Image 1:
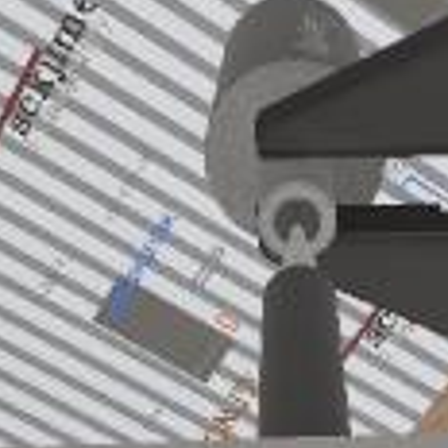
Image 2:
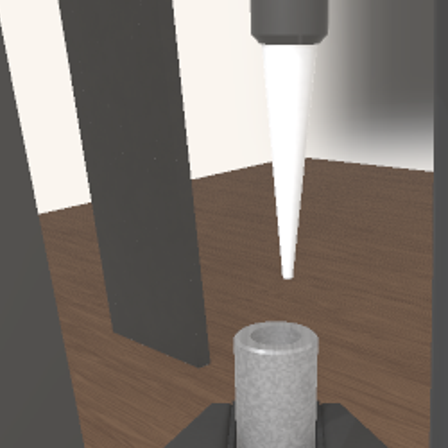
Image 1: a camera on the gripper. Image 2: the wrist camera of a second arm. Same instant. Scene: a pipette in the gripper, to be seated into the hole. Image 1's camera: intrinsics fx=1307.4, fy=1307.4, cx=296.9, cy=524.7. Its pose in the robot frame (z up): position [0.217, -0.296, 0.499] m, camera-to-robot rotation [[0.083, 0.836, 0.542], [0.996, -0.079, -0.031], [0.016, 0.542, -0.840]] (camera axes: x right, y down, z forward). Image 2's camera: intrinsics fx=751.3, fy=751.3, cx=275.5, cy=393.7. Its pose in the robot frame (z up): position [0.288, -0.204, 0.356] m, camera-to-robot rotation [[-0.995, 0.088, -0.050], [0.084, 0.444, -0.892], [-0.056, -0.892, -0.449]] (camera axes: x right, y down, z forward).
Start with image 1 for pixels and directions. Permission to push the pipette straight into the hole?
Not yet. Move the pipette 1.5 mm away from the camera. Then guide it straight in.
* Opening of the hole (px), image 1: [297, 222]
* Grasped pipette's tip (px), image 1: [297, 228]
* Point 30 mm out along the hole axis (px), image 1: [299, 293]
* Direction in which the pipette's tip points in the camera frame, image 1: [-0.01, -0.49, 0.87]
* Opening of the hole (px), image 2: [275, 335]
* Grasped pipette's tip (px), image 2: [287, 277]
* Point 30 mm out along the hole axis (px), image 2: [275, 99]
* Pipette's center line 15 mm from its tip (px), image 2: [288, 158]
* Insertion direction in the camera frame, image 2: [0.00, 0.90, 0.44]
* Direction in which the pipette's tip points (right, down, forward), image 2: [0.00, 0.90, 0.44]
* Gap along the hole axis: 8.2 mm
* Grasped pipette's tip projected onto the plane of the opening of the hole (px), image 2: [287, 335]
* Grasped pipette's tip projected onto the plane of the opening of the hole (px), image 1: [296, 211]
